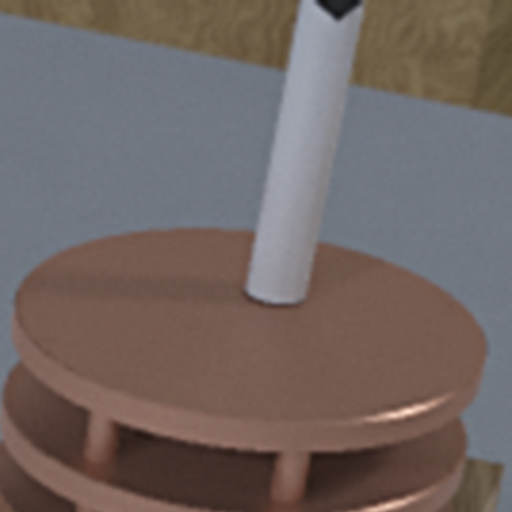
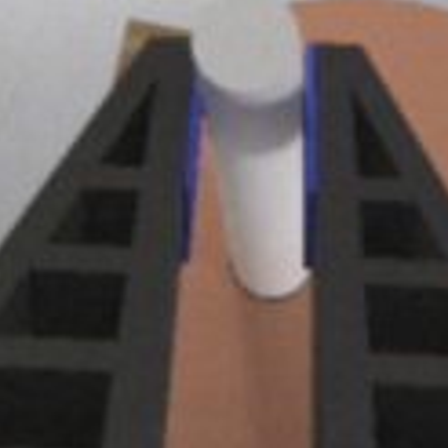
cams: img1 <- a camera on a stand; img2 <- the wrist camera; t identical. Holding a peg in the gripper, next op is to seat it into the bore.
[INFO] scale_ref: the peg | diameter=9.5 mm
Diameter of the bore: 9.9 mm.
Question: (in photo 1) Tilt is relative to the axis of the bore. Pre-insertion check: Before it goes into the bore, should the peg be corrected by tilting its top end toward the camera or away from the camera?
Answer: Its top end should be tilted 3° toward the camera.
